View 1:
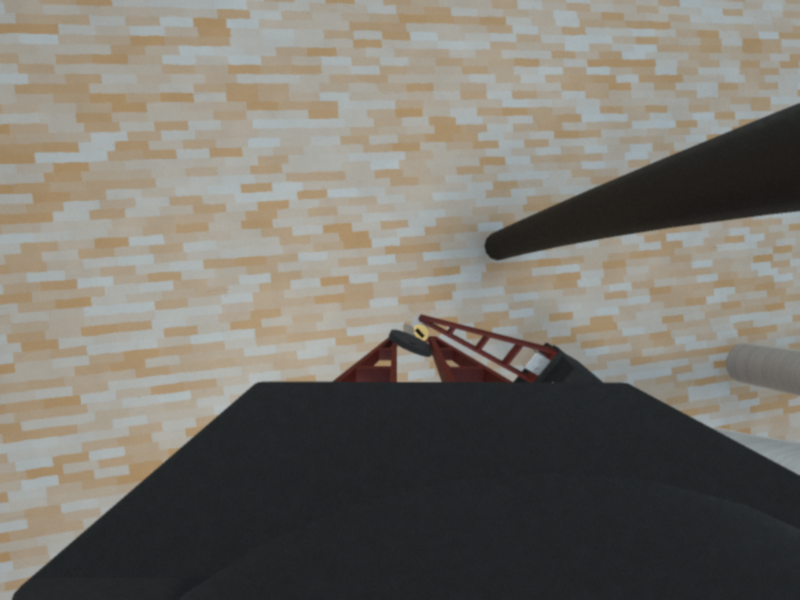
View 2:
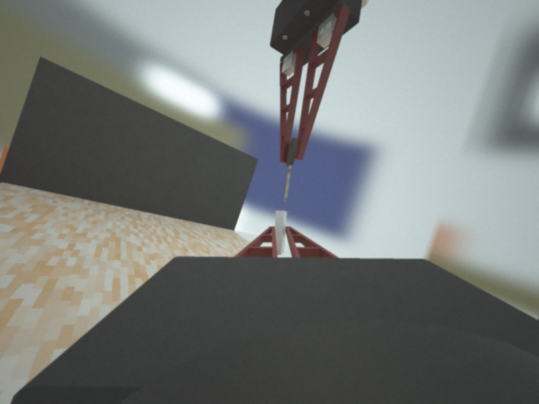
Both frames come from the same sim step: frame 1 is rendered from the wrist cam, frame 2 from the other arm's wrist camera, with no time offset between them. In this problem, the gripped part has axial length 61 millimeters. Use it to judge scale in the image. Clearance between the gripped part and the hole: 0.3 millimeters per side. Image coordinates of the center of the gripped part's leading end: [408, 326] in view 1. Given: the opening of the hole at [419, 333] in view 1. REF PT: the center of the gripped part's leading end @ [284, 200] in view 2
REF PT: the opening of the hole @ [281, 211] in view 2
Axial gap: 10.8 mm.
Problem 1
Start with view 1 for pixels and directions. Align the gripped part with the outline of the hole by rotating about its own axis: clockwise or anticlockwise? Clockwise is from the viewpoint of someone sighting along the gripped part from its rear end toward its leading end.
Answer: clockwise
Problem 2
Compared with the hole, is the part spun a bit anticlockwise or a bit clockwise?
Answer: anticlockwise
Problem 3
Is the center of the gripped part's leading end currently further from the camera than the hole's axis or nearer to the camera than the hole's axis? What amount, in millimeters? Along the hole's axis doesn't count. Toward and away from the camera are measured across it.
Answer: 7.5 mm nearer
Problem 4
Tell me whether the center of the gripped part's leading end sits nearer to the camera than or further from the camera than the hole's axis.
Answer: nearer
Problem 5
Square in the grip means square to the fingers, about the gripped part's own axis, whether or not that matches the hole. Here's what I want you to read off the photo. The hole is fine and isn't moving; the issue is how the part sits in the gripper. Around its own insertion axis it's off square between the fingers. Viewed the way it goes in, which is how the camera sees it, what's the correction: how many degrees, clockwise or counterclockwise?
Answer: 23 degrees counterclockwise
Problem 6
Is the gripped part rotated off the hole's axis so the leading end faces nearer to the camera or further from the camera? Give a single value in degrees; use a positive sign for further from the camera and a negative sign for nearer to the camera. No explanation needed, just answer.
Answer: 3
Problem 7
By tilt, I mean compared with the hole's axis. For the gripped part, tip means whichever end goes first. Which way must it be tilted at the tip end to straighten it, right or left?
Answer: right
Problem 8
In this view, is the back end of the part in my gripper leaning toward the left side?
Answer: No
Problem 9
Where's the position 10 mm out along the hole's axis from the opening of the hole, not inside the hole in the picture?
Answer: [419, 336]
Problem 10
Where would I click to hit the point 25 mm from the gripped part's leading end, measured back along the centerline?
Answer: [409, 333]
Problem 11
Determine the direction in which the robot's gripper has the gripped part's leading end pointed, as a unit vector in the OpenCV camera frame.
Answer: [-0.01, -0.12, 0.99]
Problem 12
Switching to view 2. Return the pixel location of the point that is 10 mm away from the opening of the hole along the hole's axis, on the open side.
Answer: [282, 200]
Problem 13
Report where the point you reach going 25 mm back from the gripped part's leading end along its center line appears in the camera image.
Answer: [288, 175]
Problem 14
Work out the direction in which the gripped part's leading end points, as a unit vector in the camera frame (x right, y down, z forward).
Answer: [-0.16, 0.99, -0.06]
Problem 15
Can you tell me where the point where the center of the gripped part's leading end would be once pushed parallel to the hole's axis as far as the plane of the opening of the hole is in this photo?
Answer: [283, 212]
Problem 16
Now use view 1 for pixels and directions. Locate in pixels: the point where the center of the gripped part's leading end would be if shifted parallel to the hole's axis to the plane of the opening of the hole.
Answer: [409, 322]
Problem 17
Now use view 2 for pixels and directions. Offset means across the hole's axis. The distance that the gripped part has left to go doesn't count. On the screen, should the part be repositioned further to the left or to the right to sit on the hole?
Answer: It should be repositioned further to the left.
